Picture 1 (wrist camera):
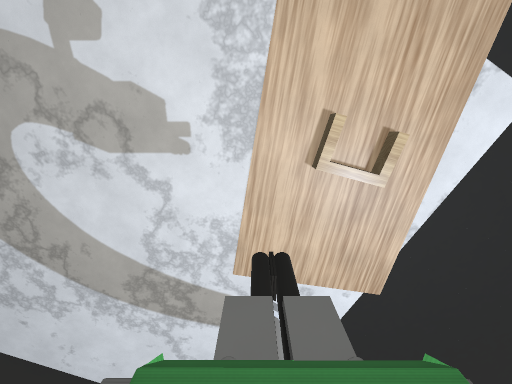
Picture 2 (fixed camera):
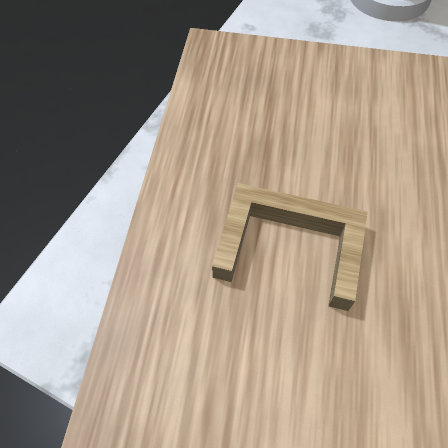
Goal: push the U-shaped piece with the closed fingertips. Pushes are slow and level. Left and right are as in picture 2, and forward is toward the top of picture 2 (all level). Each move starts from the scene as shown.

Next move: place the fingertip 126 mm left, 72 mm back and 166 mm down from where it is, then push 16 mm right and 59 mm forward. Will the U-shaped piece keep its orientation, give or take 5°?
No.

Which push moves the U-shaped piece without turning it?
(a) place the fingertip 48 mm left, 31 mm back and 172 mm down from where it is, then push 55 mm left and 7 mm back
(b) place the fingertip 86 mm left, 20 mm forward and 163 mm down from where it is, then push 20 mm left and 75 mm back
(a)

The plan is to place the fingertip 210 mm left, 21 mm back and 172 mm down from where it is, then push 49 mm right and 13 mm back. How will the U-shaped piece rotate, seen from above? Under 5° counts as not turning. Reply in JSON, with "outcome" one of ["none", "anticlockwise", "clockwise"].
{"outcome": "none"}

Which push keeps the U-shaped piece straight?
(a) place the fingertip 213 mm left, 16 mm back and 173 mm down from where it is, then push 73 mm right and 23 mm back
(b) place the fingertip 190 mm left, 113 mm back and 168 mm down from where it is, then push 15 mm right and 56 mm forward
(a)

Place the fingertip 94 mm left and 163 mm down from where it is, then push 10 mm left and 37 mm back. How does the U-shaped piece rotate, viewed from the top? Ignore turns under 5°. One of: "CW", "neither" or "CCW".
CW

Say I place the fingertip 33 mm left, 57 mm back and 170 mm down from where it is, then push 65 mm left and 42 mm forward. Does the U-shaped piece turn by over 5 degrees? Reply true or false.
true
